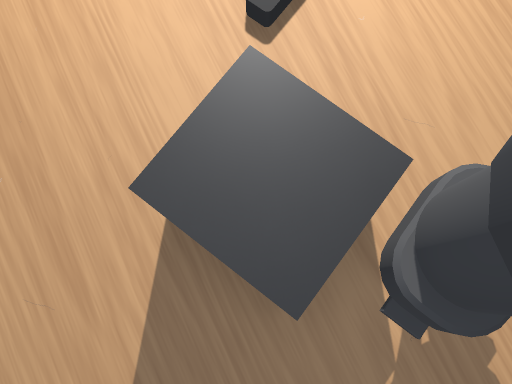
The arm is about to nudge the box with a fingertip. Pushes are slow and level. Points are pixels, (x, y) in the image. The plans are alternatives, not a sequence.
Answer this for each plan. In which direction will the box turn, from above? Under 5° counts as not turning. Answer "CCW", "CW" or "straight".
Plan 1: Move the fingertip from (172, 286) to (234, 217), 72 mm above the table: straight
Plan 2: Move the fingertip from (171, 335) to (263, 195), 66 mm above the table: straight
